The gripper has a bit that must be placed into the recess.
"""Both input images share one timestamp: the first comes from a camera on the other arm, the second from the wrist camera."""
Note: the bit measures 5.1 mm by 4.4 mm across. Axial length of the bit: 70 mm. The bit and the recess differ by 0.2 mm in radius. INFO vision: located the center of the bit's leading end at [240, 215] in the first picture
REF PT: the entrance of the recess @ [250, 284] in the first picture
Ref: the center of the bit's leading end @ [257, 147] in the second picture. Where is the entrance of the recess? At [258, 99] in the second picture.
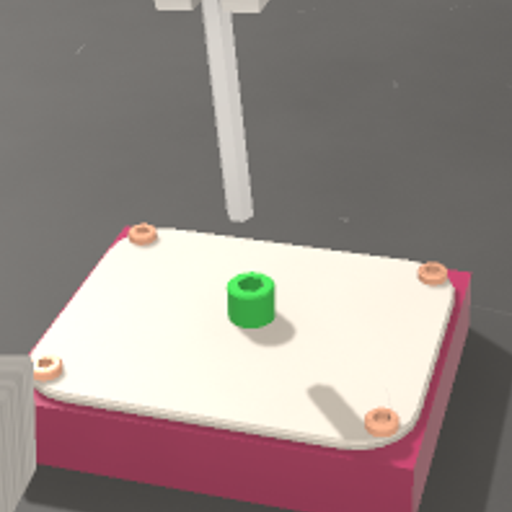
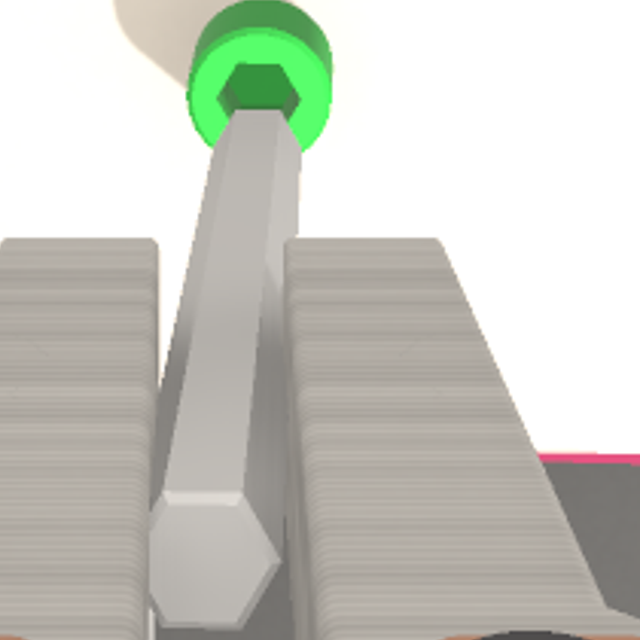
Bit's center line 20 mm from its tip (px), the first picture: [230, 126]
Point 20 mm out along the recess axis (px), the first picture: [247, 193]
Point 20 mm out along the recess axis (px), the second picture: [244, 209]
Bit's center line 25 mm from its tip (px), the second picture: [244, 244]
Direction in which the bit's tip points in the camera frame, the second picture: [0.05, -0.04, 1.00]
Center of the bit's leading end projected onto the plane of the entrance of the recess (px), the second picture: [268, 59]
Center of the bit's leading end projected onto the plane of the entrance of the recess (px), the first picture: [243, 291]

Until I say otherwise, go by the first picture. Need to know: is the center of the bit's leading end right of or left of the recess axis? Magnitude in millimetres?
1.4 mm left

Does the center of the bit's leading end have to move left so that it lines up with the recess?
No

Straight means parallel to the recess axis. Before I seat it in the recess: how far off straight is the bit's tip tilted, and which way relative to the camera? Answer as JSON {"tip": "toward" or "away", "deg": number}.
{"tip": "away", "deg": 8}

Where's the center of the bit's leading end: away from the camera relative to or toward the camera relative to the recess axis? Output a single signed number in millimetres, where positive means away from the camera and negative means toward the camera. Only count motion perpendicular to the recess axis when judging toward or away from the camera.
-2.3
